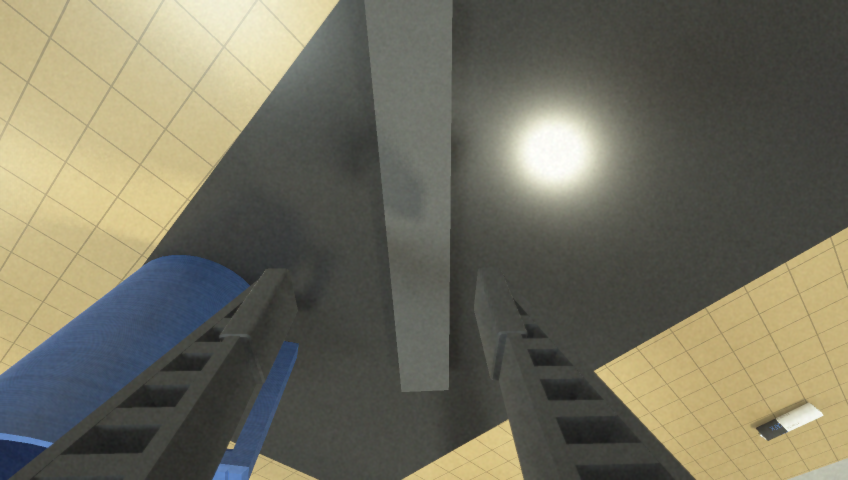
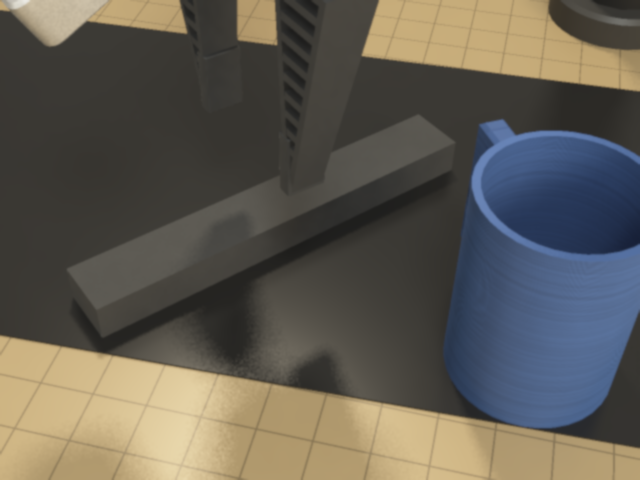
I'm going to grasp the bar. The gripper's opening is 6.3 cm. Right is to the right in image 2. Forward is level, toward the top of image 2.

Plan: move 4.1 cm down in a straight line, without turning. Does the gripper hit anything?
No.
